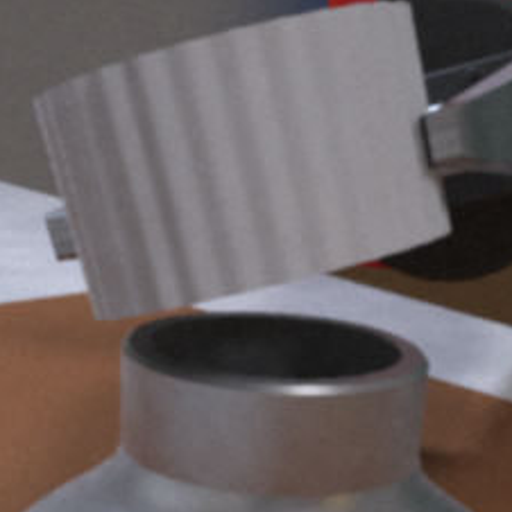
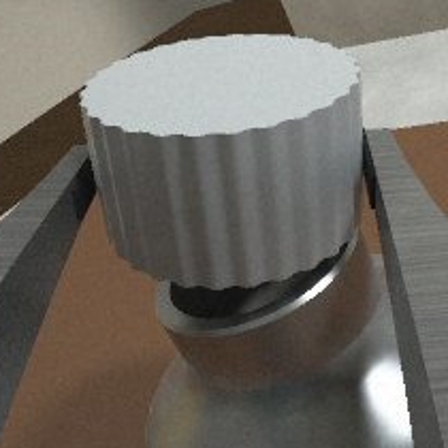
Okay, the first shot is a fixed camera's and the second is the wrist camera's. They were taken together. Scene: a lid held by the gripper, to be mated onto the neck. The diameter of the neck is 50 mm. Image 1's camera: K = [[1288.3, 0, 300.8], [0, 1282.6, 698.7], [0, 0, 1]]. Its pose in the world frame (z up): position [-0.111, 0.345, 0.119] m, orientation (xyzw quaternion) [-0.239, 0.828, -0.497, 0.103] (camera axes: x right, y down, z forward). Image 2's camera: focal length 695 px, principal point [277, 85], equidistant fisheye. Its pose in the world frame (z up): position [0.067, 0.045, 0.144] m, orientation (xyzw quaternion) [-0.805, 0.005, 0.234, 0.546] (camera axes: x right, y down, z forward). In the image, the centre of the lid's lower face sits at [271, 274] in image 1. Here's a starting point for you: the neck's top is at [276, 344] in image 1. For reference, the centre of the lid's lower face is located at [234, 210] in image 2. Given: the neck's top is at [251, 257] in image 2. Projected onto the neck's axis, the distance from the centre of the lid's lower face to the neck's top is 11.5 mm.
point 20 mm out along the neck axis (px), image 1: [283, 215]
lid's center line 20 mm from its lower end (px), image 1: [240, 139]
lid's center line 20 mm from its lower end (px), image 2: [224, 128]
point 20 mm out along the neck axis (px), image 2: [213, 184]
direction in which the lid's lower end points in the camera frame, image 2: [0.07, 0.93, 0.36]
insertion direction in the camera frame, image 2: [0.38, 0.88, 0.29]
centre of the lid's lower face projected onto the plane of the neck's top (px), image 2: [255, 251]
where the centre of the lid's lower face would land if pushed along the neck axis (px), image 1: [267, 347]

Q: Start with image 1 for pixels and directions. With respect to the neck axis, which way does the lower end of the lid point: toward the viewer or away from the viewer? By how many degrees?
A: 7° toward

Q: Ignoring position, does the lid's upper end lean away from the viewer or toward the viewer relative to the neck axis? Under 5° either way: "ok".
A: away

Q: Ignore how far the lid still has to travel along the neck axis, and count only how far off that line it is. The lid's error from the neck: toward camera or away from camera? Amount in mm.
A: Toward camera, 1.8 mm.

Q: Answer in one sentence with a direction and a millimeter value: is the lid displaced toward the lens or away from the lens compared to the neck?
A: It is displaced 1.8 mm toward the lens.

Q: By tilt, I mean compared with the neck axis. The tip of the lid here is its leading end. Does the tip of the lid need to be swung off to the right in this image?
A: No.

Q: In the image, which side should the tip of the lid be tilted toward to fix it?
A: Left

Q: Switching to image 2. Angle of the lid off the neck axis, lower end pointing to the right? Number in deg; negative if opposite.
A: -17

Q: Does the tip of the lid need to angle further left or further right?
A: Further right
